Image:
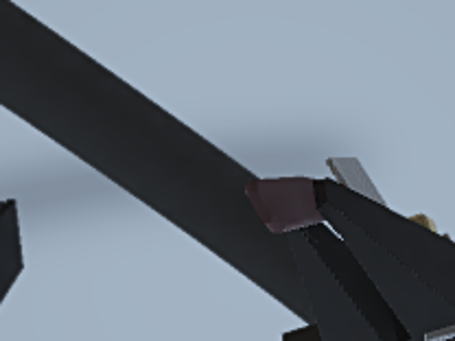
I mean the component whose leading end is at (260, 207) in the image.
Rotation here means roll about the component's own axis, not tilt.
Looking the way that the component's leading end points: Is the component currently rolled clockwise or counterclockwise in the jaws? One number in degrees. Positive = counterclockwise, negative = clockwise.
-14

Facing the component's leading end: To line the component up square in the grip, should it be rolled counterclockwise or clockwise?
Clockwise
